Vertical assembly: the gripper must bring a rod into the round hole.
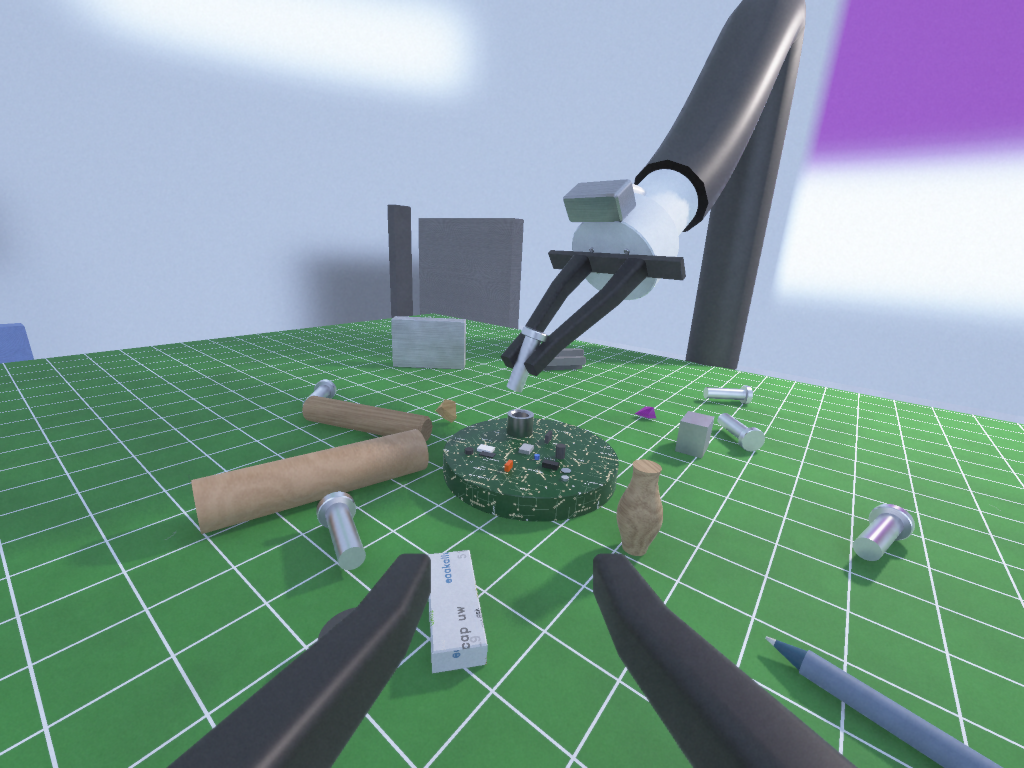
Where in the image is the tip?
(514, 389)
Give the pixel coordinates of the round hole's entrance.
(520, 413)
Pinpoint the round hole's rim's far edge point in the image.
(520, 410)
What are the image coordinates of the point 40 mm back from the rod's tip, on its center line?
(533, 338)
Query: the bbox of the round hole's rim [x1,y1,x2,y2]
[512, 410, 529, 417]
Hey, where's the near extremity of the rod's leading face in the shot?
(514, 390)
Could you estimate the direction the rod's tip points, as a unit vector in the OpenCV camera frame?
[-0.35, 0.92, 0.19]
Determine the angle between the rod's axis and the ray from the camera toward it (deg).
79°
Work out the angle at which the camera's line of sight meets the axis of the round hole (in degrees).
69°
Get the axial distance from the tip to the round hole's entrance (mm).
19.5 mm
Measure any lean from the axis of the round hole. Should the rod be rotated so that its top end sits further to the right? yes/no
no
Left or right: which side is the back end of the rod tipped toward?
Right
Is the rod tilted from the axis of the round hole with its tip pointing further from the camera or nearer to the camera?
Nearer
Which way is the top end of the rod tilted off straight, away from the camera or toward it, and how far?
Away from the camera, 6 degrees
